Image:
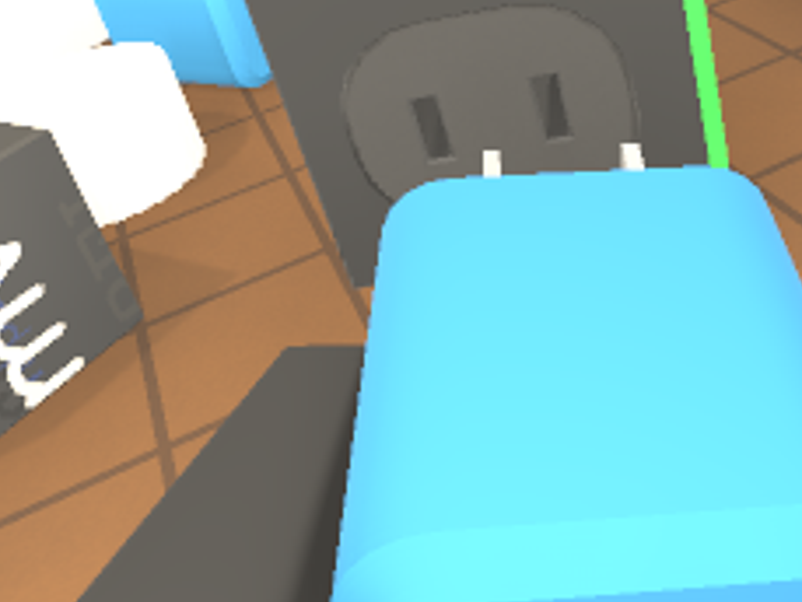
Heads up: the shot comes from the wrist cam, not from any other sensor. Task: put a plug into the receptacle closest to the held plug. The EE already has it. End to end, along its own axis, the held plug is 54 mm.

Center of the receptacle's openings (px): [491, 119]
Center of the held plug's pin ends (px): [561, 174]
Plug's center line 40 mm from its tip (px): [606, 512]
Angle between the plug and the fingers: 5.4°
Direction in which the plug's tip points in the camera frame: [-0.09, -0.48, 0.87]
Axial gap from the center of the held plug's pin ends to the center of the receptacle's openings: 13 mm
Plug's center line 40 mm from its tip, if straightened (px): [555, 521]
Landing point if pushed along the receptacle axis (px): [562, 110]

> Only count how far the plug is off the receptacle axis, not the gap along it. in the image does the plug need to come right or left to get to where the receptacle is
left

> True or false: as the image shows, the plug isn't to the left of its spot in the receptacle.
True

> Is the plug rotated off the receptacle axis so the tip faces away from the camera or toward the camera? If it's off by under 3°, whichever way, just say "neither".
neither

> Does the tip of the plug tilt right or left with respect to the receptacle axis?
Left

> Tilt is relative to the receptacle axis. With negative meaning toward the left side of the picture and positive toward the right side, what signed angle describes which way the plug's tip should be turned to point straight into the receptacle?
+4.3°

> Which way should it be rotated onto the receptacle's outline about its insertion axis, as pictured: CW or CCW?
CCW

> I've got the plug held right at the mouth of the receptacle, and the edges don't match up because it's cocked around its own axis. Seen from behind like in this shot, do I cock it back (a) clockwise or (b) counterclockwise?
b

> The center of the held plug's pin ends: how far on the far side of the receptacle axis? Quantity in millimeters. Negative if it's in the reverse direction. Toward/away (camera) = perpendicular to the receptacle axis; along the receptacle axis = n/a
-2

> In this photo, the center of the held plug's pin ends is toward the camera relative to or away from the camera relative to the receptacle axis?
Toward
